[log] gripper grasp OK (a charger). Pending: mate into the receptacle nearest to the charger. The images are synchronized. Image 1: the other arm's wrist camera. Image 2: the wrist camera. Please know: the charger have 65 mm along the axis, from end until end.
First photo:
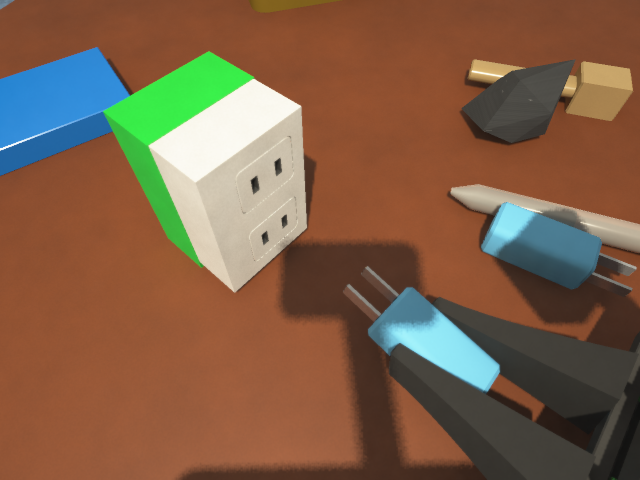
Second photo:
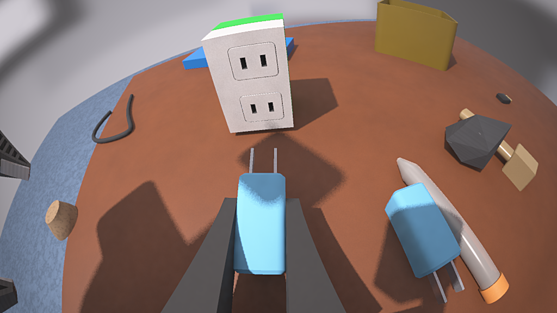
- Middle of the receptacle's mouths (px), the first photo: (275, 229)
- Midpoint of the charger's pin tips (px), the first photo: (354, 278)
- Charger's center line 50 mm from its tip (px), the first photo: (447, 364)
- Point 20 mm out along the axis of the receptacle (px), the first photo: (306, 253)
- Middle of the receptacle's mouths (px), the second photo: (262, 107)
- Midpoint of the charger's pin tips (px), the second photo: (264, 150)
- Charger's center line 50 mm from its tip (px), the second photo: (261, 242)
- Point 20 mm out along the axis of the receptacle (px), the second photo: (260, 125)
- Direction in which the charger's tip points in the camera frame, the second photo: [0.00, -0.86, 0.52]
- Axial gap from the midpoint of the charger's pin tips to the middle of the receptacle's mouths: 44.2 mm
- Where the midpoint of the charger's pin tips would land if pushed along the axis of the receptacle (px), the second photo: (267, 106)
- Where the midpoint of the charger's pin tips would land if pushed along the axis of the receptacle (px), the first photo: (280, 223)
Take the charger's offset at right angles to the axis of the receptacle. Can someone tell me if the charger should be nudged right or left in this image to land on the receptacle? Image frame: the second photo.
It should be nudged left.
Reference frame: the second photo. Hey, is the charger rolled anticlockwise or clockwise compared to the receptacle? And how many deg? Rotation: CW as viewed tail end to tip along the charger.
Clockwise, 6.5°
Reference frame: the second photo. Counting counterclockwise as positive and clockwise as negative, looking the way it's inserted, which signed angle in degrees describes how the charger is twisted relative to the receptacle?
-6.5°
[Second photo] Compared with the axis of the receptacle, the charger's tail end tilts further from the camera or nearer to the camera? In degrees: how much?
Further, 11.5°
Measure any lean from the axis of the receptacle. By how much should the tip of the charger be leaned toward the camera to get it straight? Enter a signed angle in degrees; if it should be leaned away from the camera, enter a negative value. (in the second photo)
-11.5°
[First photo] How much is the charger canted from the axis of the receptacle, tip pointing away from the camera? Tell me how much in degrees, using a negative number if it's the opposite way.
-9.8
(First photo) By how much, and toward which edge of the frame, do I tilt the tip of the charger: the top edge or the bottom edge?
6.0° toward the bottom edge
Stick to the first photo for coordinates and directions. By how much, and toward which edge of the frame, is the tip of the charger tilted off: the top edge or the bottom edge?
6.0° toward the top edge
